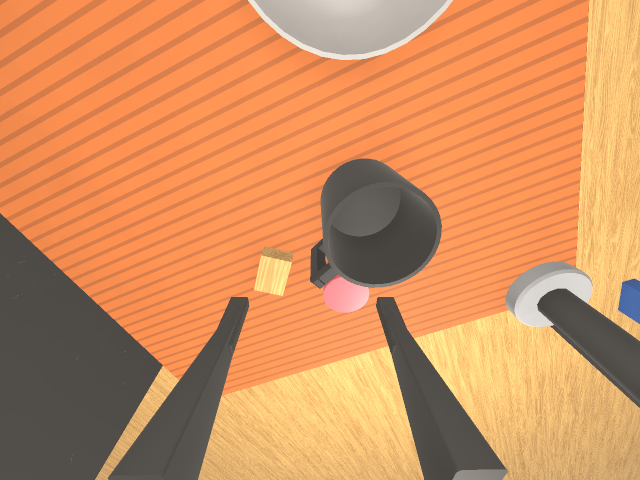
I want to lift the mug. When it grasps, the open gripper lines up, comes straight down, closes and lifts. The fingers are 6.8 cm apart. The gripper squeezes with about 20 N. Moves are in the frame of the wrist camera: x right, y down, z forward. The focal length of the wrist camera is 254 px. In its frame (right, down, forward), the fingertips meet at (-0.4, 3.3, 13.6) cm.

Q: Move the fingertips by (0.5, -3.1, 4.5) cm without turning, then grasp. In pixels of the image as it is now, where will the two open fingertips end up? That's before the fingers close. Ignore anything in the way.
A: (274, 242) and (369, 242)

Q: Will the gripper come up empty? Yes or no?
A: Yes

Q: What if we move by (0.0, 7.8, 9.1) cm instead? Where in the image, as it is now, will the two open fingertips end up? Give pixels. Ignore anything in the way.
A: (277, 363) and (353, 363)

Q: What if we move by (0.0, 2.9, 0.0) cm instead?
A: (249, 356) and (376, 355)

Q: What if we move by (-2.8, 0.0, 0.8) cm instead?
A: (204, 297) and (324, 298)

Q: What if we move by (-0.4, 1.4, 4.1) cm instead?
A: (260, 307) and (357, 307)

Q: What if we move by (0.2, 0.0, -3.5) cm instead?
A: (230, 322) and (400, 322)

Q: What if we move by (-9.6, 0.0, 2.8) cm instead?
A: (112, 291) and (219, 291)

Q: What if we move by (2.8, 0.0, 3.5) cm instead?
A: (305, 288) and (405, 289)

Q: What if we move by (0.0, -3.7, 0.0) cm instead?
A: (249, 231) and (376, 232)
